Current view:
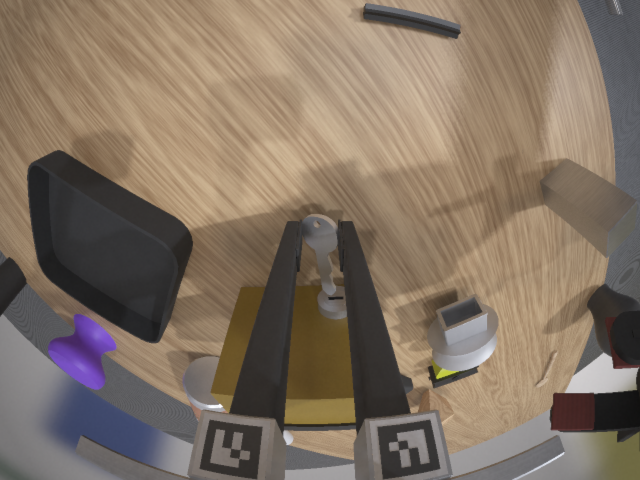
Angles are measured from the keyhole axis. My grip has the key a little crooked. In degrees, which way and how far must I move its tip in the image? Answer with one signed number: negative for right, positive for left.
5°

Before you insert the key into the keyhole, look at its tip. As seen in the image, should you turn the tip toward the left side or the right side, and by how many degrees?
The left side, 5 degrees

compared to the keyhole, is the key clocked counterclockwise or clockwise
clockwise

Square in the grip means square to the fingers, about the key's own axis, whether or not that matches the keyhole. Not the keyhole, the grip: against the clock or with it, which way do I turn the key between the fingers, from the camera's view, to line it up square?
against

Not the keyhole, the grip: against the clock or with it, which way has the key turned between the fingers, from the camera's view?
with

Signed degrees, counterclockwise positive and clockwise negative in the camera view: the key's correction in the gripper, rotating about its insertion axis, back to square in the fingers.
30°

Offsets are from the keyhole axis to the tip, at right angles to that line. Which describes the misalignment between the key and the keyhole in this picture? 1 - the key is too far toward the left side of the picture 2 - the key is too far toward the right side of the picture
1

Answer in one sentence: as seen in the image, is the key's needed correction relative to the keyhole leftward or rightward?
Its needed correction is rightward.
